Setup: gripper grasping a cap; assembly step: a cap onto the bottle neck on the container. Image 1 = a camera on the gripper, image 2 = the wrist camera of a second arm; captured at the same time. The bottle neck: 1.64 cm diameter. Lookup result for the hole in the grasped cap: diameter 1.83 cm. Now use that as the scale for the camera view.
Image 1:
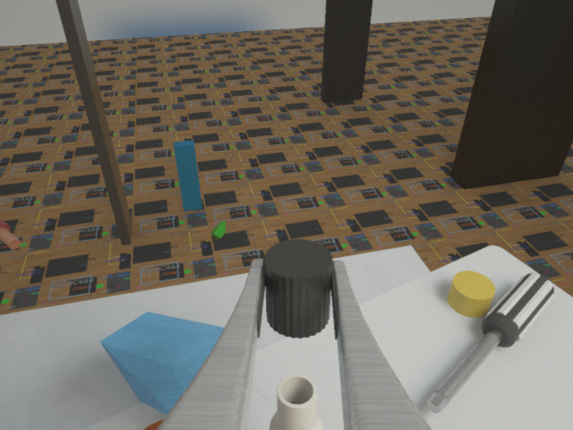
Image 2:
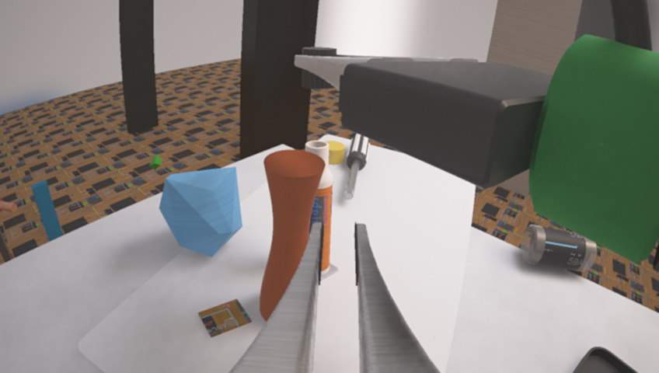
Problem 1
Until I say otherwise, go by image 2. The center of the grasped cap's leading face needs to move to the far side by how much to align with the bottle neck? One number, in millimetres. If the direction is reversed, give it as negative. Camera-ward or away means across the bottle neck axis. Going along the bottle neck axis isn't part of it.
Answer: 0.5
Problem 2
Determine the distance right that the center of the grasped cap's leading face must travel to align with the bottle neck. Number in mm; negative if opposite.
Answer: -0.3
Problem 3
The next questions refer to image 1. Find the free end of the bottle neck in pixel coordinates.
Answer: [296, 390]
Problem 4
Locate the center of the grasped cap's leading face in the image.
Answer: [297, 315]
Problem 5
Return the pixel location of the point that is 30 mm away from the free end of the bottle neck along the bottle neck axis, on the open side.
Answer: [297, 337]
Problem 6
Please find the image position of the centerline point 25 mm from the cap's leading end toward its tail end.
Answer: [298, 258]
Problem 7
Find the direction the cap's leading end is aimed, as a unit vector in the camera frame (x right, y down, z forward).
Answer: [0.00, 0.86, 0.51]
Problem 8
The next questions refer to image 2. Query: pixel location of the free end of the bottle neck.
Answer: [317, 144]
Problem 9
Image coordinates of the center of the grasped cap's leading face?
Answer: [318, 86]
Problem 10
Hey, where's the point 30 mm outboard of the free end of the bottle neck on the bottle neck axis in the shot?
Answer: [318, 102]
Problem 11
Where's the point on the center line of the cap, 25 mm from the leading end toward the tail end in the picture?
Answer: [319, 49]
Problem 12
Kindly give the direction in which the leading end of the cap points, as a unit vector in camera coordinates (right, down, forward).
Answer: [-0.03, 0.90, 0.43]
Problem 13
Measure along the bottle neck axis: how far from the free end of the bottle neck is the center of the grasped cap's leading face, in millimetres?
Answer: 41.5 mm
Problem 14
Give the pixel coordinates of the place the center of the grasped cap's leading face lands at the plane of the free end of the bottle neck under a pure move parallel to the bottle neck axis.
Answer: [317, 144]
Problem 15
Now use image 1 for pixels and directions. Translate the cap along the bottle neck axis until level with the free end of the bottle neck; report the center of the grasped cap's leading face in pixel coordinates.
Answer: [296, 391]
